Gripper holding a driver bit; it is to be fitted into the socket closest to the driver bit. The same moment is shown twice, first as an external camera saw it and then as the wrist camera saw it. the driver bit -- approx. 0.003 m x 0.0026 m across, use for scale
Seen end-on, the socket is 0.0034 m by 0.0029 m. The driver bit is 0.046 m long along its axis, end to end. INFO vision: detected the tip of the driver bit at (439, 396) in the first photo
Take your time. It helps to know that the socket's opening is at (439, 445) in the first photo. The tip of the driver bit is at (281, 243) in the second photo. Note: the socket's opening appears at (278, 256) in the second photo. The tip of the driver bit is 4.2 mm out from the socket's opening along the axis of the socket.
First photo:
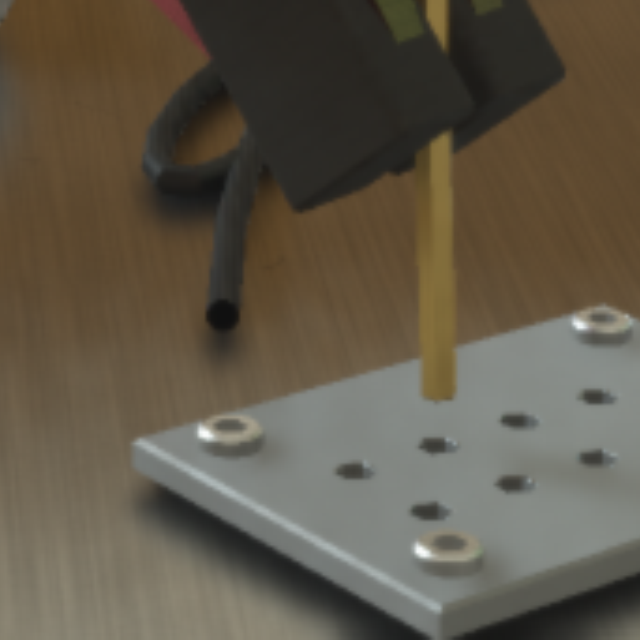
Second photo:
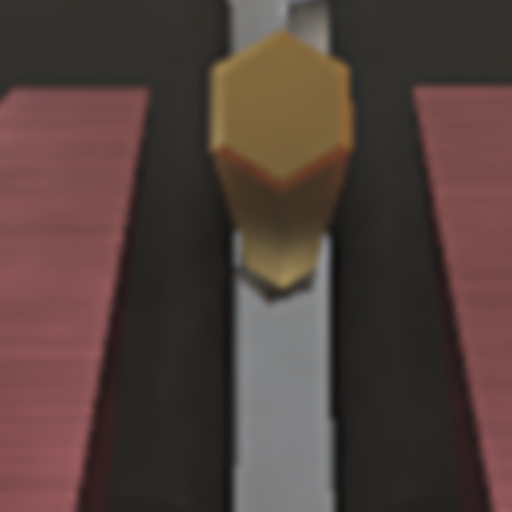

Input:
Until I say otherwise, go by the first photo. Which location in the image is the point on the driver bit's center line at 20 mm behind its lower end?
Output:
(433, 152)
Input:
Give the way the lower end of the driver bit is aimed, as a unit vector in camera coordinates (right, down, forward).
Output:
[0.03, 0.98, 0.18]
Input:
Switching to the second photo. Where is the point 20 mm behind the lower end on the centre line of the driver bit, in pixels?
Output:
(281, 204)
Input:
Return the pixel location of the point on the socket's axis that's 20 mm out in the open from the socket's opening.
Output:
(276, 176)
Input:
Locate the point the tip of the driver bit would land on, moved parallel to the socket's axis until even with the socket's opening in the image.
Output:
(282, 257)
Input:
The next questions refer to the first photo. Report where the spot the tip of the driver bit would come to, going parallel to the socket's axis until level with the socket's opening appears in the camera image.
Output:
(437, 445)
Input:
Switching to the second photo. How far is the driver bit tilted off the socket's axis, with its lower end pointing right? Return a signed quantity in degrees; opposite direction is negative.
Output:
0
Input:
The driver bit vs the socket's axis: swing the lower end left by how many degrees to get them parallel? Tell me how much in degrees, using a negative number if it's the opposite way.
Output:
0
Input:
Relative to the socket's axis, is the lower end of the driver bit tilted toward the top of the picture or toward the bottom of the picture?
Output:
up
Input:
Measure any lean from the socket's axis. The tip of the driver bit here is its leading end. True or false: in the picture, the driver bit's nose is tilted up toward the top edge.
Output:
True
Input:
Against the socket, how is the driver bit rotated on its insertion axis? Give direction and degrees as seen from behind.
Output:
Anticlockwise 12°
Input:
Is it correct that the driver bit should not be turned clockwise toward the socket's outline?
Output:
No
